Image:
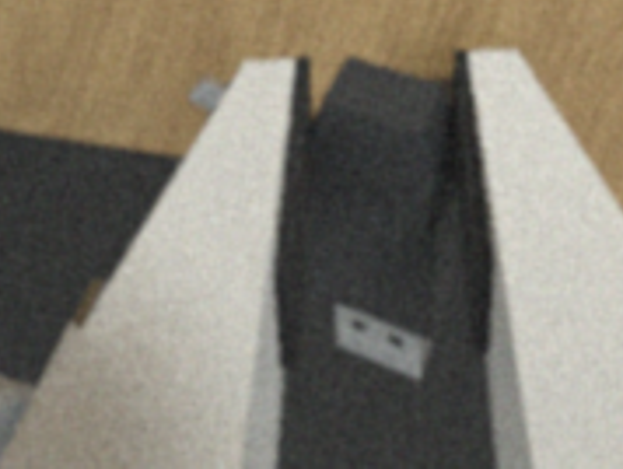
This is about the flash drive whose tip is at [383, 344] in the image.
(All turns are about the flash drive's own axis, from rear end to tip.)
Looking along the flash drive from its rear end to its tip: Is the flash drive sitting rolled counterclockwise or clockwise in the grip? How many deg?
24° clockwise

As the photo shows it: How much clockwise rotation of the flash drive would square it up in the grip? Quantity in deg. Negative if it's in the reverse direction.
-24
